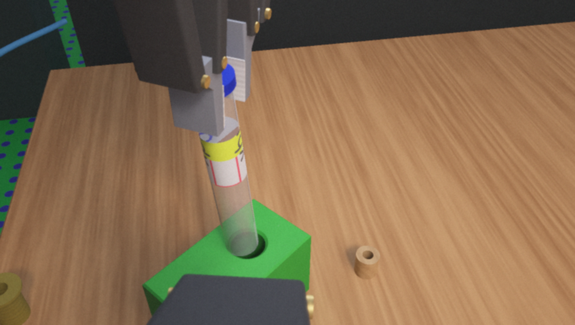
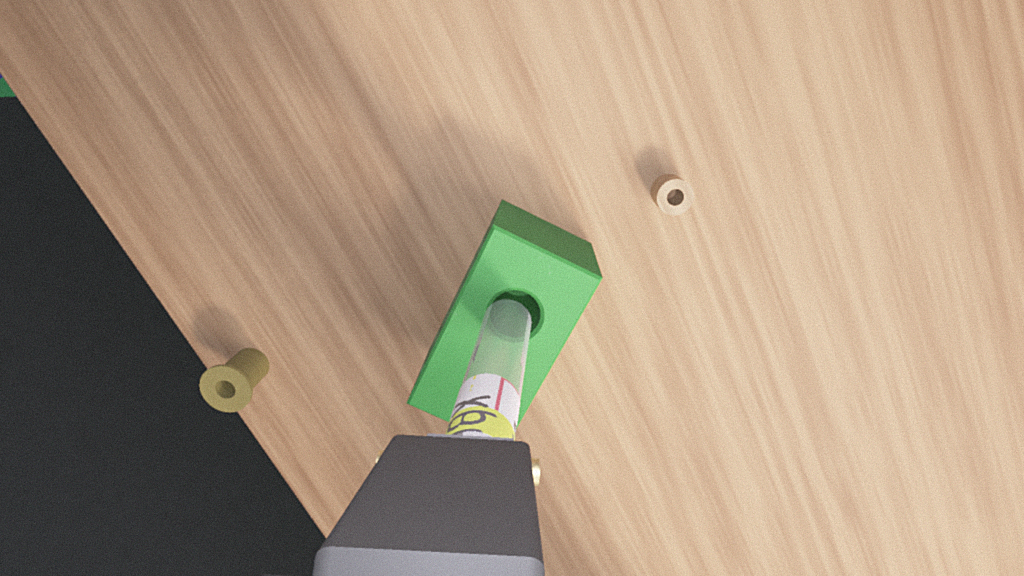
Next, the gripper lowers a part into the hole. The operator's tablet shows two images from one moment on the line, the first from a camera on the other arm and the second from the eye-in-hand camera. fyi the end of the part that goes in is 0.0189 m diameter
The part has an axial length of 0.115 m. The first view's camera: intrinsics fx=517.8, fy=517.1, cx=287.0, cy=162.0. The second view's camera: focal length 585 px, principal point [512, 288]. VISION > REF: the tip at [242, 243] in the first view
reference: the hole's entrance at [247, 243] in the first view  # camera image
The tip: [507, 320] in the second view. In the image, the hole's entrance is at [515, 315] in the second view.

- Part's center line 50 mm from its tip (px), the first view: [229, 183]
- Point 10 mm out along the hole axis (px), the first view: [246, 231]
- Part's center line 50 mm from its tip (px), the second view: [491, 388]
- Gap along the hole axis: 0.8 mm
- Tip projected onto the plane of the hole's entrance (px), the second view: [507, 319]
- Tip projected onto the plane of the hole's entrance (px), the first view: [242, 244]
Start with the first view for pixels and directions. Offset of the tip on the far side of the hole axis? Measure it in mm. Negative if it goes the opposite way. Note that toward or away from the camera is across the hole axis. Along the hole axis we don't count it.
-0.5
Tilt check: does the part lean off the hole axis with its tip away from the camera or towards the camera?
Away
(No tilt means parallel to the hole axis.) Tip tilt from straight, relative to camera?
2° away from the camera.
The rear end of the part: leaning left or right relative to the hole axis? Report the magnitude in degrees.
Left, 4°
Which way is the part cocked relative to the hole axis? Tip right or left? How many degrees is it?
Right, 4°
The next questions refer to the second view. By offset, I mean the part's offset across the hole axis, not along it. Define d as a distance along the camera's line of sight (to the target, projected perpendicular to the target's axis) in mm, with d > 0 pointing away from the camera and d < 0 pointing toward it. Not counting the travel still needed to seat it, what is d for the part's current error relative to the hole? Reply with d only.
2.1
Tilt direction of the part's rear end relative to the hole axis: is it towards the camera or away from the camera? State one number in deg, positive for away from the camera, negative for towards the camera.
4
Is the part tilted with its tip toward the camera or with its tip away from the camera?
It's tilted 4° with its tip toward the camera.
